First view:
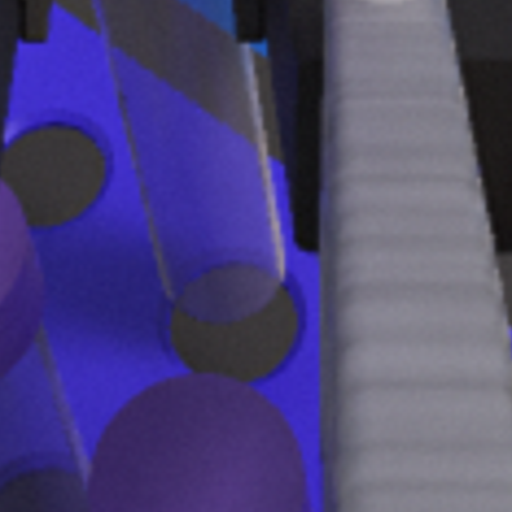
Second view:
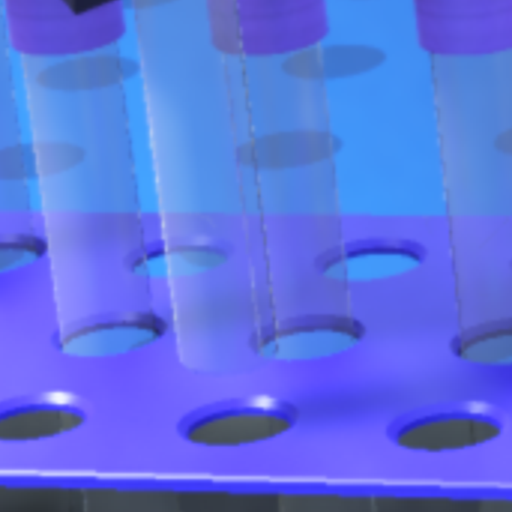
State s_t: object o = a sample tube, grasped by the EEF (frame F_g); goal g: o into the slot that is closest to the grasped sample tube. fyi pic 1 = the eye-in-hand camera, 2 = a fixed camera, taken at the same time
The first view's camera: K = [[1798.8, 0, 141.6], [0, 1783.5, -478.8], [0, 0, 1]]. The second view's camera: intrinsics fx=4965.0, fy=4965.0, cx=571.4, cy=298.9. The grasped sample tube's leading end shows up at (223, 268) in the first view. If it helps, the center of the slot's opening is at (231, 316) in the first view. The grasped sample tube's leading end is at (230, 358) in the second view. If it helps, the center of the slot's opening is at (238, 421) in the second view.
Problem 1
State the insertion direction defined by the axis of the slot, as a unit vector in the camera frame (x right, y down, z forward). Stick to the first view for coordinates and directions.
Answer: [0.14, 0.79, 0.60]
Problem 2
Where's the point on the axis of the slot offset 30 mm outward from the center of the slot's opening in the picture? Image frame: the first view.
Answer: (195, 143)
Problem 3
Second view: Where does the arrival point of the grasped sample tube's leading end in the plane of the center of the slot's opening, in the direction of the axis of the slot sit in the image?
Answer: (238, 422)
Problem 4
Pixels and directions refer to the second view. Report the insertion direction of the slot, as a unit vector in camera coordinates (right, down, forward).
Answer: [0.09, 0.93, 0.37]
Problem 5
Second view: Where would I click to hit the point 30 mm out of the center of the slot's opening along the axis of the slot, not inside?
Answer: (208, 191)
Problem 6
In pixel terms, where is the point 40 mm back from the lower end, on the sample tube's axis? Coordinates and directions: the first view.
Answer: (170, 13)
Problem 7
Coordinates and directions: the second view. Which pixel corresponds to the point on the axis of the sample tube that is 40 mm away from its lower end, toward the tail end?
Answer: (190, 47)
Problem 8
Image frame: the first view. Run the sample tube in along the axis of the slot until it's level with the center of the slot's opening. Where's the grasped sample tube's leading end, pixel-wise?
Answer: (232, 313)
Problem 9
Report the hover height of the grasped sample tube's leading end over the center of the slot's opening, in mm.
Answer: 8.4 mm
